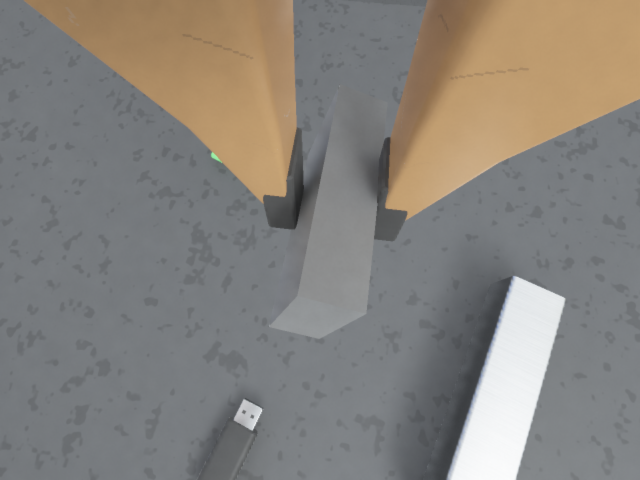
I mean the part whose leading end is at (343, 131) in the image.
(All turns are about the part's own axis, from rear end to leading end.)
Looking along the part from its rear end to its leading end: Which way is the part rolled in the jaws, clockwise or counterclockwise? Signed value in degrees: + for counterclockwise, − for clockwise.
-16.1
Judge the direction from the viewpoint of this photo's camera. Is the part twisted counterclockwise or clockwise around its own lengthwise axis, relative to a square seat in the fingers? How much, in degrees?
clockwise, 16.1°
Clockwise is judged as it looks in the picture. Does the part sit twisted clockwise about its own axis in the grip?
yes
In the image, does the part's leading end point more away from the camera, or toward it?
away
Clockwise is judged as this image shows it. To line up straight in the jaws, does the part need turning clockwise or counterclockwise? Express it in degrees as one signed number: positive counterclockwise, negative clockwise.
16.1
